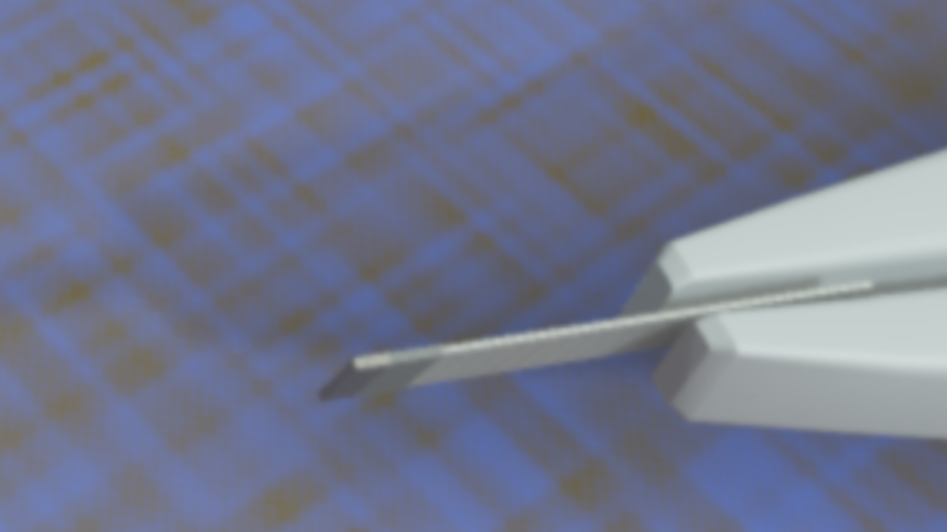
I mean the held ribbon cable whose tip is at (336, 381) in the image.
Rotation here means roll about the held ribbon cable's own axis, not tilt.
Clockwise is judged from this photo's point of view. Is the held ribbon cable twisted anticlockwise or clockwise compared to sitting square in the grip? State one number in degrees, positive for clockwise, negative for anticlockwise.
18
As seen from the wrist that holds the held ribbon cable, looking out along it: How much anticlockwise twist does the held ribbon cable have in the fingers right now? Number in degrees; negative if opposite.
18
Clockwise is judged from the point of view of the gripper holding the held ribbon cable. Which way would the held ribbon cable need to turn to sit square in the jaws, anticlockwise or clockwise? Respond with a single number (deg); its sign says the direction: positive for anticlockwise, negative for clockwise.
-18
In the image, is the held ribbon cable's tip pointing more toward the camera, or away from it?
toward
